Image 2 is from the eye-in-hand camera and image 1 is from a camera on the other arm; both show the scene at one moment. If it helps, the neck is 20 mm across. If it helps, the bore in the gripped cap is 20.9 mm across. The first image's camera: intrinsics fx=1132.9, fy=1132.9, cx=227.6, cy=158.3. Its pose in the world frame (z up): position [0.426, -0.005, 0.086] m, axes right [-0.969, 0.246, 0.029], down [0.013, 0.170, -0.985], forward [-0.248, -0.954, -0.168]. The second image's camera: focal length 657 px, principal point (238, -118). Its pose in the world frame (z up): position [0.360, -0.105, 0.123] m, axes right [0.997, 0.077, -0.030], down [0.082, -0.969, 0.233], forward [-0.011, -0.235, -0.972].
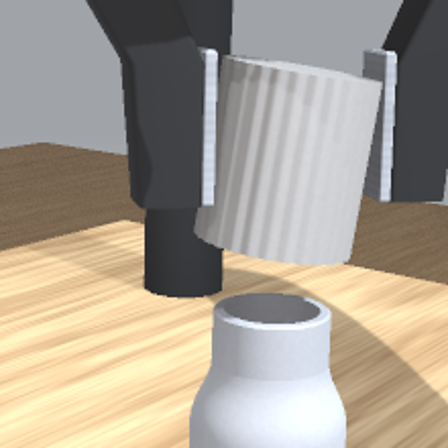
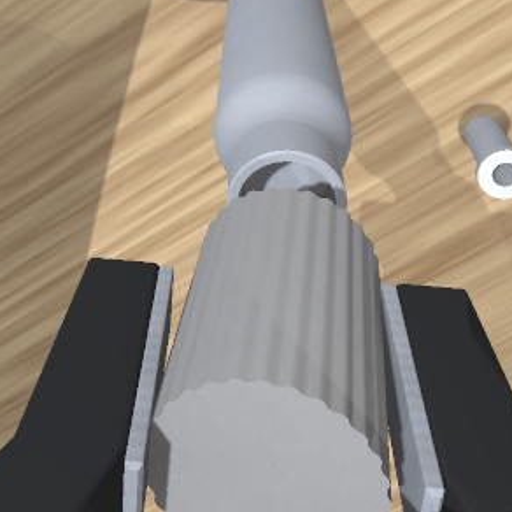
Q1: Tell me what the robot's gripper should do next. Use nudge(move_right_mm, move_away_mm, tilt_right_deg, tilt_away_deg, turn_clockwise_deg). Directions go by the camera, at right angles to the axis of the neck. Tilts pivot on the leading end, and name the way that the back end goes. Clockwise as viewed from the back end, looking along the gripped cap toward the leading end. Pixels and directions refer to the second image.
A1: nudge(0.2, -1.5, 8, 2, 0)
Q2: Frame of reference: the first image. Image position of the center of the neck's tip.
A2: (272, 309)
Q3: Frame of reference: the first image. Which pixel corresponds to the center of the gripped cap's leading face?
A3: (271, 243)
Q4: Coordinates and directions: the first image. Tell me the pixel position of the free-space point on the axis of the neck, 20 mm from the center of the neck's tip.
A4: (276, 192)
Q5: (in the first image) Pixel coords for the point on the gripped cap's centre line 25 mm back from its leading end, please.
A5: (297, 97)
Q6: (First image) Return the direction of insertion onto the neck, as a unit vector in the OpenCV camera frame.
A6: [-0.03, 0.99, 0.17]
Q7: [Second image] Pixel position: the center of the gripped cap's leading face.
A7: (289, 265)
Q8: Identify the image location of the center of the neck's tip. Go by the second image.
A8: (286, 204)
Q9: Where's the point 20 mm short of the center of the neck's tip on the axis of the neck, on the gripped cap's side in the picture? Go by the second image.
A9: (292, 309)
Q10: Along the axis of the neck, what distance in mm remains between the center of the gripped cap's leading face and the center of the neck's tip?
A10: 11 mm
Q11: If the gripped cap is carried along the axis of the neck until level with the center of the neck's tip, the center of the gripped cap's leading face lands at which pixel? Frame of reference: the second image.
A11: (286, 212)
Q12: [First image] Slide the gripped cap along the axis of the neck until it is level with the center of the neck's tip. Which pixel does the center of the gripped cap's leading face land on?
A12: (269, 306)
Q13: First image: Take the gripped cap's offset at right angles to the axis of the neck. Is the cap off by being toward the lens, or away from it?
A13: Away from the lens, 1 mm.
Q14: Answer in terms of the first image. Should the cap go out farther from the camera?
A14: No
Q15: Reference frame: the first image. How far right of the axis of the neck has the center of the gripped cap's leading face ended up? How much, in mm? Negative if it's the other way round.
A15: 0
